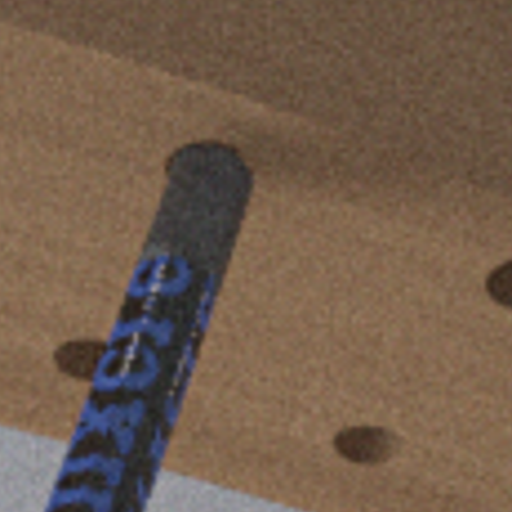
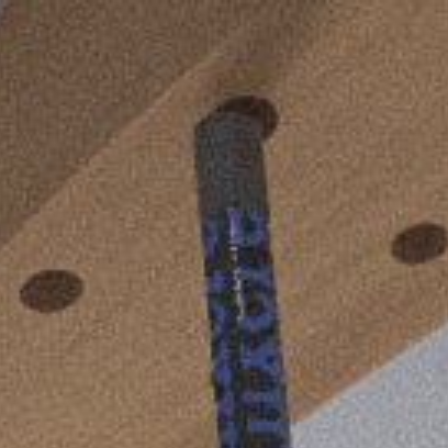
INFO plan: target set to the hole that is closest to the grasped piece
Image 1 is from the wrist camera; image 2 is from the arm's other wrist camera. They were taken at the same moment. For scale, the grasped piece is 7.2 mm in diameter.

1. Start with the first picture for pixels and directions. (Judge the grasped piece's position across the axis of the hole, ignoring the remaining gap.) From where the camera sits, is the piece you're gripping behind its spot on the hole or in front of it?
In front
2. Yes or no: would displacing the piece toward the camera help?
No
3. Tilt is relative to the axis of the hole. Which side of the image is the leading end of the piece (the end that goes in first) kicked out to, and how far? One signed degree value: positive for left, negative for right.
-12.5°
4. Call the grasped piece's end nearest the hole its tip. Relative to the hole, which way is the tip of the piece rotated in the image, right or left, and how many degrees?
Right, 12.5 degrees
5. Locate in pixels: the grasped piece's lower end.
(216, 167)
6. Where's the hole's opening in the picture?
(209, 171)
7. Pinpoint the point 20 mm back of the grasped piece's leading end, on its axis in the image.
(155, 342)
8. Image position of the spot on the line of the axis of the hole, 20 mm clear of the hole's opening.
(202, 353)
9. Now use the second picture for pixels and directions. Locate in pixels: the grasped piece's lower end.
(226, 125)
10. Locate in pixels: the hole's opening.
(243, 123)
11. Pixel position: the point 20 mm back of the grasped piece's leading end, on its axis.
(240, 281)
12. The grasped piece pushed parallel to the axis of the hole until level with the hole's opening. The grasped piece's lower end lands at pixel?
(222, 114)
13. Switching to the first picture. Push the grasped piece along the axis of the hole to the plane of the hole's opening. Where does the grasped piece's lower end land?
(217, 150)
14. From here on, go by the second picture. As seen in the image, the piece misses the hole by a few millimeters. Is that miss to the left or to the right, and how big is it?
To the left, 2 mm
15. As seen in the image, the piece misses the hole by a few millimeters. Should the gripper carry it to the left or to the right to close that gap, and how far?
To the right, 2 mm
